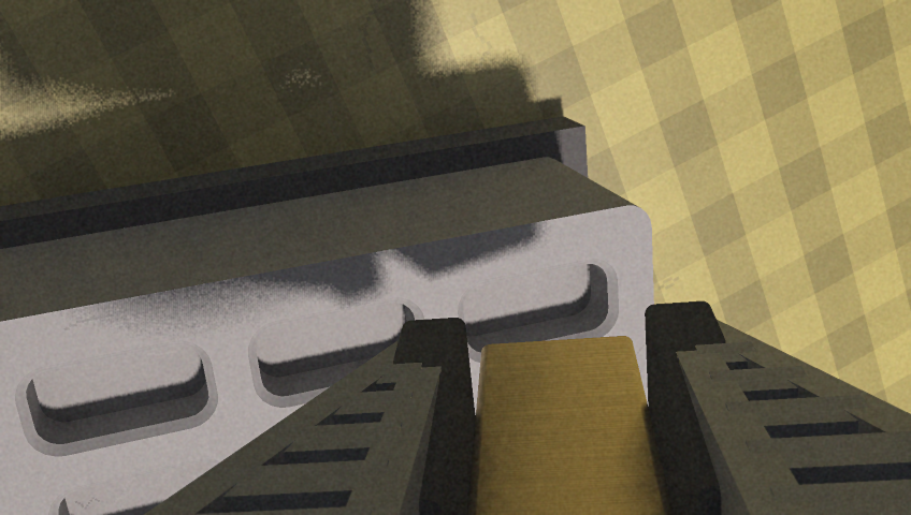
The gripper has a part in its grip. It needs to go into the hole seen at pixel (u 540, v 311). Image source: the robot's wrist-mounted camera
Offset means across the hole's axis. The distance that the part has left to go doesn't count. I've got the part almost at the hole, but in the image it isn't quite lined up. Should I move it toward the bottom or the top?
bottom
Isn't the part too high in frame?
Yes
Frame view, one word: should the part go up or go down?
down
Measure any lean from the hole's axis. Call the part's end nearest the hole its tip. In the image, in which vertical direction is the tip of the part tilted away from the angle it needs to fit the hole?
Up
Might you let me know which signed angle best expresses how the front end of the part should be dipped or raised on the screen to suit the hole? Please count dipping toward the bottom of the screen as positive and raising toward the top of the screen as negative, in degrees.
+2°
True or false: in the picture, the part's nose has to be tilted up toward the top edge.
False
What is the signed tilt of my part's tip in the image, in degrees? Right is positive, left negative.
20°
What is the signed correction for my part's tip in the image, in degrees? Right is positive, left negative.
-20°
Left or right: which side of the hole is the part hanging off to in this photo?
left
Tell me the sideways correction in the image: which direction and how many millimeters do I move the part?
Right, 6 mm
